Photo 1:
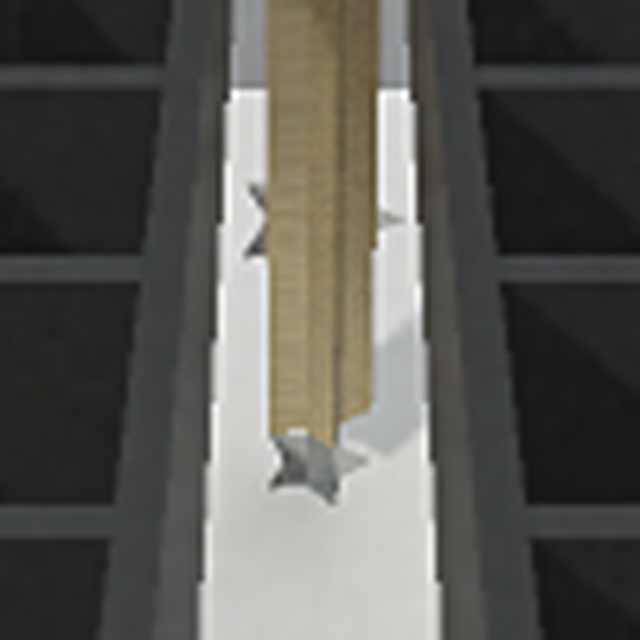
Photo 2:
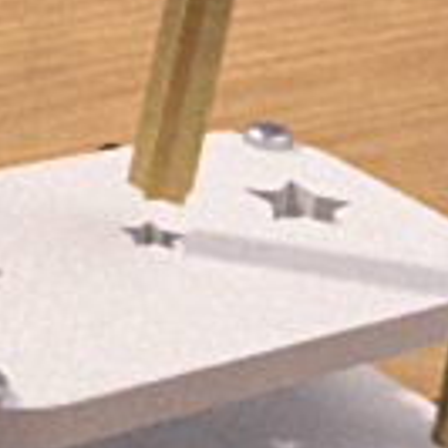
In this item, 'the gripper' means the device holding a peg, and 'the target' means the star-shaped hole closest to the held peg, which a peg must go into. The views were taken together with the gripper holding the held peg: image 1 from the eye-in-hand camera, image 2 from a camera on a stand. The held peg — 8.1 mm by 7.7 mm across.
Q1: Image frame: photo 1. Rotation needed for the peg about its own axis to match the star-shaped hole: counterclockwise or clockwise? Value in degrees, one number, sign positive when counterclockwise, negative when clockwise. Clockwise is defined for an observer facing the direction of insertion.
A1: 0

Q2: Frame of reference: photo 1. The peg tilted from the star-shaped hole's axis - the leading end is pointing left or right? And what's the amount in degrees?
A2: 0°

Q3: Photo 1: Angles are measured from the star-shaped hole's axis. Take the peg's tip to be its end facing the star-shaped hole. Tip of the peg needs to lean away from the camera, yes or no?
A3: Yes

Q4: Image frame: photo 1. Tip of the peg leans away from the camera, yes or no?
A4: No
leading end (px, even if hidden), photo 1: [315, 414]
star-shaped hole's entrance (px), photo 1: [315, 460]
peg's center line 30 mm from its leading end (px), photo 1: [316, 104]
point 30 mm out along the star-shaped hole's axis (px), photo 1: [315, 174]
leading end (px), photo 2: [160, 194]
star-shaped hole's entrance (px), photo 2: [152, 235]
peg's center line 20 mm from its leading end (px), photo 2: [195, 35]
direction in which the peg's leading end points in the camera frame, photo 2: [-0.20, 0.97, 0.15]
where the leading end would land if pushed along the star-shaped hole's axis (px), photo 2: [152, 235]
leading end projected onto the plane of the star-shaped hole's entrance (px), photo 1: [315, 460]

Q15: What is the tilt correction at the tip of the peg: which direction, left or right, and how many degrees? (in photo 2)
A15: Right, 2°

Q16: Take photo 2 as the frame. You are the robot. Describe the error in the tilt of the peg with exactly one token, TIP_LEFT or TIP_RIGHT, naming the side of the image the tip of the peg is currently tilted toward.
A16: TIP_LEFT
